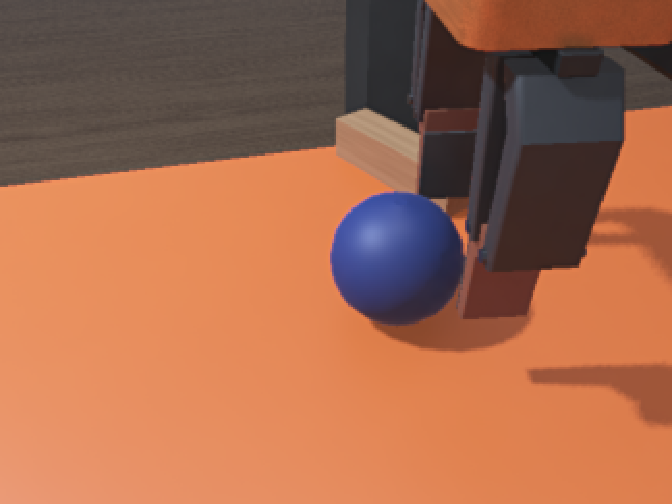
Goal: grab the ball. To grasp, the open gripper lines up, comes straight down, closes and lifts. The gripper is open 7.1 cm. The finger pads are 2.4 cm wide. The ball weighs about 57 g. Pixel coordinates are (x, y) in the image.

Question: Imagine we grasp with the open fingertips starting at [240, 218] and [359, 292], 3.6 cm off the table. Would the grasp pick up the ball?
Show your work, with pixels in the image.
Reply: Way in: a finger hits the ball at [380, 265].
Answer: No
